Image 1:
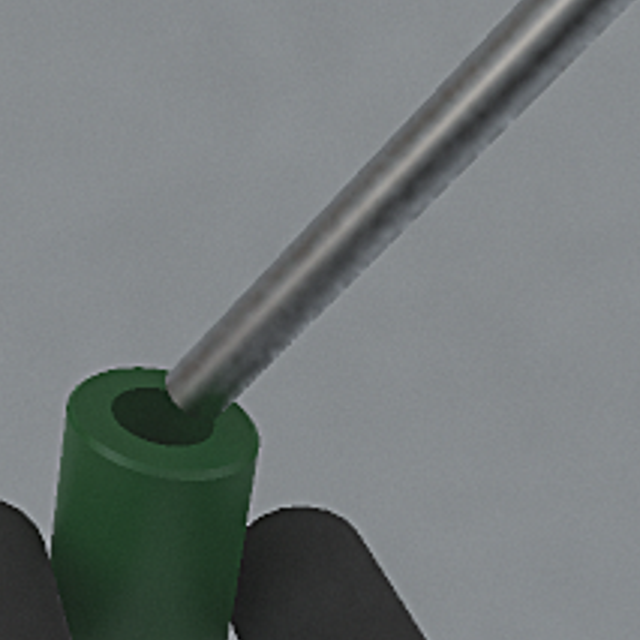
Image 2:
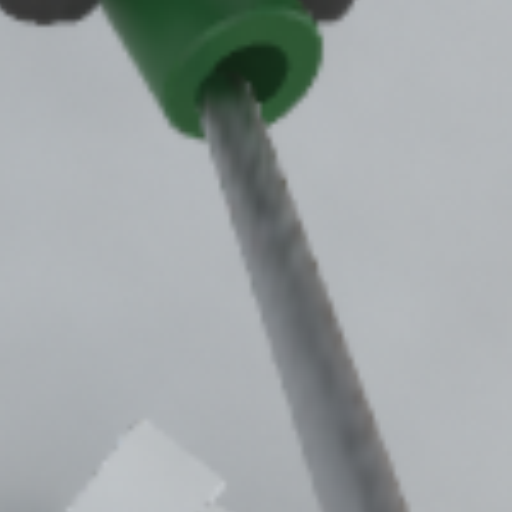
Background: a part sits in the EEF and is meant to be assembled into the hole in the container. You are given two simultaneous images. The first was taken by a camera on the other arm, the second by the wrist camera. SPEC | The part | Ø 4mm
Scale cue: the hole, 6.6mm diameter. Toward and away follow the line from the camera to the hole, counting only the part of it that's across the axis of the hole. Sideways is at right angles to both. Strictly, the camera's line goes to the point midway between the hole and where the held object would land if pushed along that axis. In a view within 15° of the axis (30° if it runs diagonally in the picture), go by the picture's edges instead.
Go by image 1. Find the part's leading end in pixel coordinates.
(192, 395)
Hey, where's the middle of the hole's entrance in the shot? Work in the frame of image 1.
(162, 415)
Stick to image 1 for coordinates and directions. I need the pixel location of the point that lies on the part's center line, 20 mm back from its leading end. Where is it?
(389, 192)
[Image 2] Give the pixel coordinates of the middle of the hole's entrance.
(245, 79)
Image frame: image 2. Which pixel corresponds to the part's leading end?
(224, 98)
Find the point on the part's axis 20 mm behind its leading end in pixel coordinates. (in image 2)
(267, 226)
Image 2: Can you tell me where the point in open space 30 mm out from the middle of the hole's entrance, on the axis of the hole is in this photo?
(462, 415)
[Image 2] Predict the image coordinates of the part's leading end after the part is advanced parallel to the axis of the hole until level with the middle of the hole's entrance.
(217, 87)
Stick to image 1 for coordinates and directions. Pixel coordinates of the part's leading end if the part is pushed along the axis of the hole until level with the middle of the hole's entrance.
(189, 410)
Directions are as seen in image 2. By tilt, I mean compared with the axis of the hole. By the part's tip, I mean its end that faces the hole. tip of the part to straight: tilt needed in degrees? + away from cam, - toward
-28°
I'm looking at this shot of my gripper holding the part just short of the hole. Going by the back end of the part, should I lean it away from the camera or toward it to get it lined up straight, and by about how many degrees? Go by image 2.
Away from the camera, 28°
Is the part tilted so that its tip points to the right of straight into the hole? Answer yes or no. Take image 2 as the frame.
yes
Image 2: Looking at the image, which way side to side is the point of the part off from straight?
Right
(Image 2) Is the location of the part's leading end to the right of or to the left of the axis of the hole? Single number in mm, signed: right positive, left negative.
-2
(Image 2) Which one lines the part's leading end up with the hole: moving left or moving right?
Right
